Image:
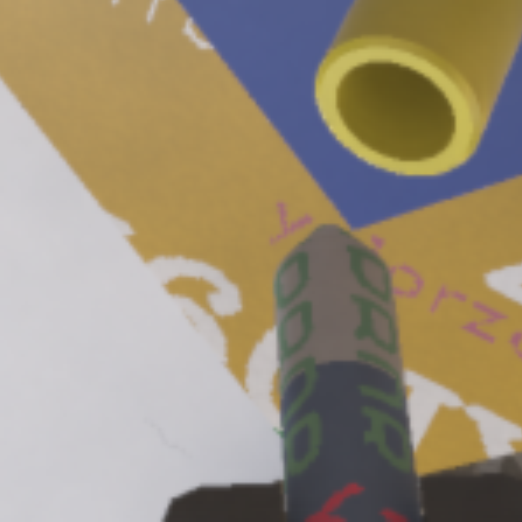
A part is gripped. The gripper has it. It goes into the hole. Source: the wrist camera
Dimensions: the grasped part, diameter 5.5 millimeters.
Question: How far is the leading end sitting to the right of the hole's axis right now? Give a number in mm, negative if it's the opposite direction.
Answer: -0.3
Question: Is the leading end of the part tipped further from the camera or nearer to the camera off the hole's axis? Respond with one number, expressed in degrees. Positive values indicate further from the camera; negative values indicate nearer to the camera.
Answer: 9
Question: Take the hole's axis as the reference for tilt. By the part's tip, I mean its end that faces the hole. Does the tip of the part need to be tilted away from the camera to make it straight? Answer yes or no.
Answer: no
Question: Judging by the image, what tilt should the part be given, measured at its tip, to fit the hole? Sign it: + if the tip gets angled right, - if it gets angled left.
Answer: 19°
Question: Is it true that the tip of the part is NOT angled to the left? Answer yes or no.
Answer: no
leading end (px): (328, 236)
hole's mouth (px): (395, 111)
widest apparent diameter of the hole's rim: 126 px
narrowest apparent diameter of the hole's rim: 91 px
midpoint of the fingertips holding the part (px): (353, 519)
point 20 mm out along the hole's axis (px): (266, 387)
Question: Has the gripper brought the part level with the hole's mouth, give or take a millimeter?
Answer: no
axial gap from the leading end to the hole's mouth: 10.0 mm
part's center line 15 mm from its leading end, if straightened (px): (220, 466)
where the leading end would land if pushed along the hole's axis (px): (388, 109)
